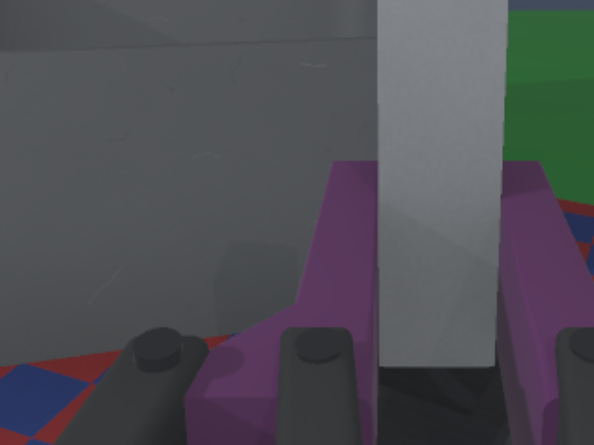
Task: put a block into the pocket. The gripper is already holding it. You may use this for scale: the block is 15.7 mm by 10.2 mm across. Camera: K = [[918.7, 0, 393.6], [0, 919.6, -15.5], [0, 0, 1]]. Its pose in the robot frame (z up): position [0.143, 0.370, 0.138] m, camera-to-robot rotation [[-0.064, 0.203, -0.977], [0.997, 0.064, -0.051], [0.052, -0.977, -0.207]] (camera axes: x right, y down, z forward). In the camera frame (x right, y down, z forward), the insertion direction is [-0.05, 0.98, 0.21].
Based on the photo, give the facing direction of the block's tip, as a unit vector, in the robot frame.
[-0.09, 0.05, -0.99]
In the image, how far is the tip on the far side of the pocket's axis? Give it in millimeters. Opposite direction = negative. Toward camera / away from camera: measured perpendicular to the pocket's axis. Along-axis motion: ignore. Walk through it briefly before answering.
Tip at (435, 346), pocket at (425, 368)
Gap along the axis ≈ 2.2 mm
Pushed straight in, it lands at (434, 360)
Its miss has a component of 8.8 px further from the camera
Scale that way ≈ 4.3 px/mm
Offset = 8.8 / 4.3 = 2.0 mm
Answer: 2.0
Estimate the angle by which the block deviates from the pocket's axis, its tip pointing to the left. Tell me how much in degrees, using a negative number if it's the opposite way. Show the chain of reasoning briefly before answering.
Tip at (435, 346)
50 mm back along its center line: (440, 11)
If it were straight, that would be at (458, 2)
The difference has a component of 17.6 px to the left
At about 7.82 px/mm, that's 17.6 / 7.82 = 2.3 mm
Its top leans asin(2.3 / 50) = 3° that way, so its tip points to the right
Answer: -3
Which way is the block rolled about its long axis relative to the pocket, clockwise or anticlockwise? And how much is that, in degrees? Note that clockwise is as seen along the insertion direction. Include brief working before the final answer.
Across its tip, its midline runs from (386, 346) to (484, 346)
Matched to the pocket, that would run from (391, 332) to (481, 361)
So it's rolled about 26° anticlockwise
Answer: 26° anticlockwise
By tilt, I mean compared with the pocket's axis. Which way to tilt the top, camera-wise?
Away from the camera.
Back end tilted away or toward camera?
toward
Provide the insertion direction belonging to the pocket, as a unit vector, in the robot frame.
[0.00, 0.00, -1.00]
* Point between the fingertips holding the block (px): (435, 230)
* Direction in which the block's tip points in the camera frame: [0.00, 0.96, 0.29]
